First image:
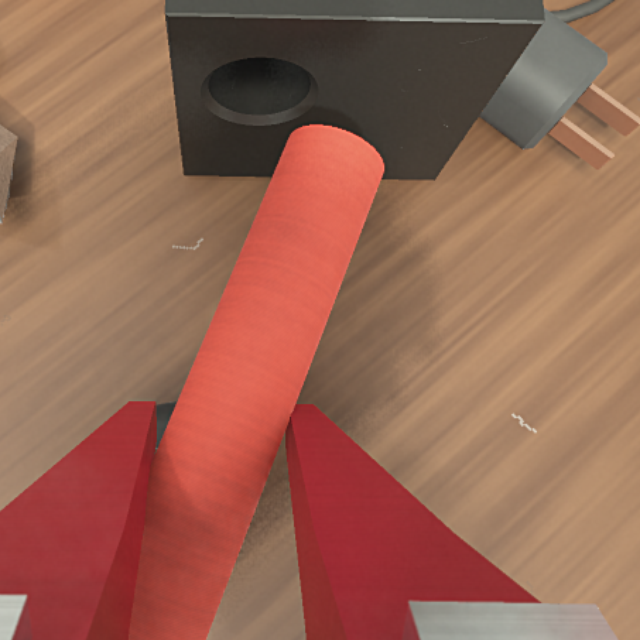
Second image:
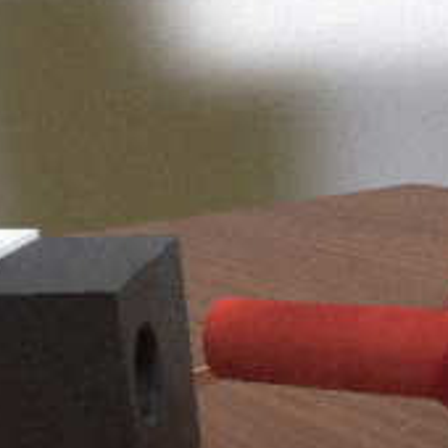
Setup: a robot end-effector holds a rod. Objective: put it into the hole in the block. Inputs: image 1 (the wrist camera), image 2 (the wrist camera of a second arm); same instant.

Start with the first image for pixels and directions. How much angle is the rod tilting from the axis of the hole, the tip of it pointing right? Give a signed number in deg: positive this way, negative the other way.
21
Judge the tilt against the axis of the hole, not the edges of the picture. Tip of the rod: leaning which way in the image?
Right
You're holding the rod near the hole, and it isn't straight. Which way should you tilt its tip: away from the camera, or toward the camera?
toward
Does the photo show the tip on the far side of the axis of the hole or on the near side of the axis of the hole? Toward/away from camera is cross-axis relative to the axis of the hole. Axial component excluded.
near side
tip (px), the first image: (335, 157)
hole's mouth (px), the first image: (259, 94)
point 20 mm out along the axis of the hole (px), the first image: (258, 181)
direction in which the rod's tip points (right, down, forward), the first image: [0.37, -0.90, 0.22]
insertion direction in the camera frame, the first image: [0.02, -0.98, 0.22]
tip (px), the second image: (223, 338)
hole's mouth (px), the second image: (148, 373)
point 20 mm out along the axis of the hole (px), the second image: (230, 372)
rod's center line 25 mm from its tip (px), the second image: (313, 345)
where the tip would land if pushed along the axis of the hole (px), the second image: (160, 340)
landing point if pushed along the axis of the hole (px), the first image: (333, 84)
